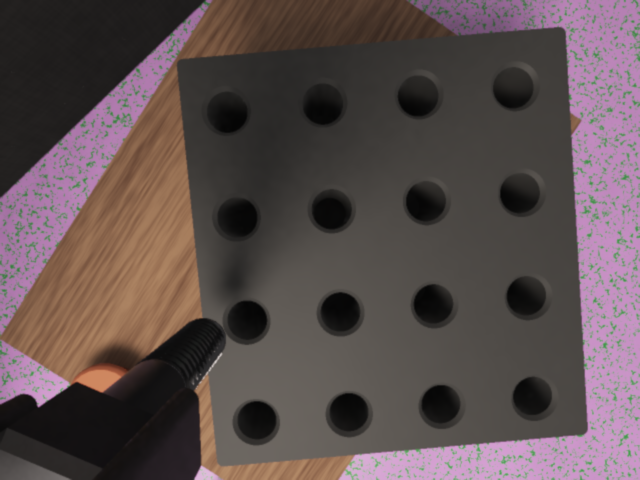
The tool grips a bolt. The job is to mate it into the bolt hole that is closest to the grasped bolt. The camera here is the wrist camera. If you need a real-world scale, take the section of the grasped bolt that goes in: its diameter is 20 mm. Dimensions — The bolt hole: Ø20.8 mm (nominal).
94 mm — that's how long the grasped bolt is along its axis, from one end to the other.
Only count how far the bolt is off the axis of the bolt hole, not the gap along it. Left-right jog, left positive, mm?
-11.9 mm
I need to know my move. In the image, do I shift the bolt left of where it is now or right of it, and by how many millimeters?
Right of it, 11.9 mm
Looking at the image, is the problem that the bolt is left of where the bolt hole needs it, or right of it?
It's left of it.
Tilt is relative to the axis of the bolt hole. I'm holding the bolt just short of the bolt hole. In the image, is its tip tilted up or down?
Up
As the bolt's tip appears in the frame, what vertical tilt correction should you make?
Tip tilted down
